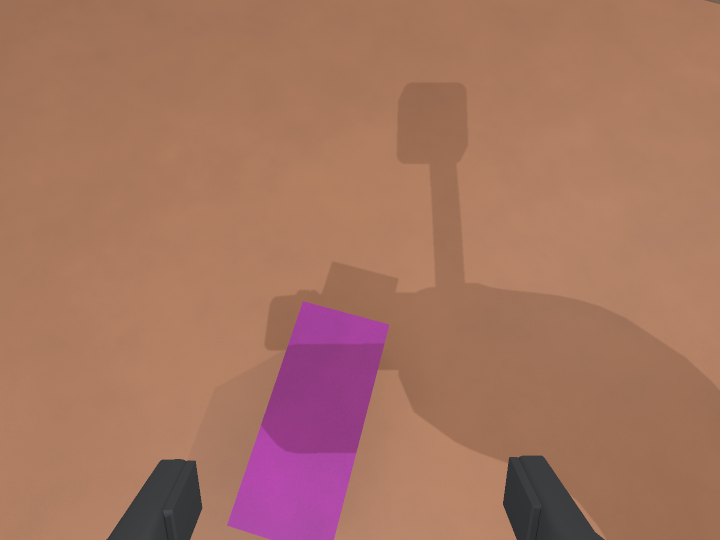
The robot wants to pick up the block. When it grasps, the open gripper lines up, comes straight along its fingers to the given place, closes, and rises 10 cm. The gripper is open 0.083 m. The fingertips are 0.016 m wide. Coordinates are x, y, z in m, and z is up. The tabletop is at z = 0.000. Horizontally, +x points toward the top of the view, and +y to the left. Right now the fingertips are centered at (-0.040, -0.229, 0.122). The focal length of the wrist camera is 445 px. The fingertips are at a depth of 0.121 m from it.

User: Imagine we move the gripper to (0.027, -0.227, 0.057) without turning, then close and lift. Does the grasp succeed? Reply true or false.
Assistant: true

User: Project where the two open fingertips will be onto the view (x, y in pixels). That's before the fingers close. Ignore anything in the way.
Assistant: (259, 312) and (438, 311)

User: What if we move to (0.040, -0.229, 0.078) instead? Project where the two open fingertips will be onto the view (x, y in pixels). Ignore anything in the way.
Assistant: (257, 269) and (450, 268)

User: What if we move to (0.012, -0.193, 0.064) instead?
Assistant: (175, 341) and (367, 340)

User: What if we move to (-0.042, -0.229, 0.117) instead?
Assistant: (204, 490) and (500, 487)

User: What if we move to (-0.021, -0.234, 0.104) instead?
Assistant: (241, 414) and (496, 411)

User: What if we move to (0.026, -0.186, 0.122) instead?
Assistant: (93, 258) and (349, 257)

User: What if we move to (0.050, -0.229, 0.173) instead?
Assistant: (181, 82) and (527, 83)

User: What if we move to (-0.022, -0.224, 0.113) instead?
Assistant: (201, 416) and (474, 414)
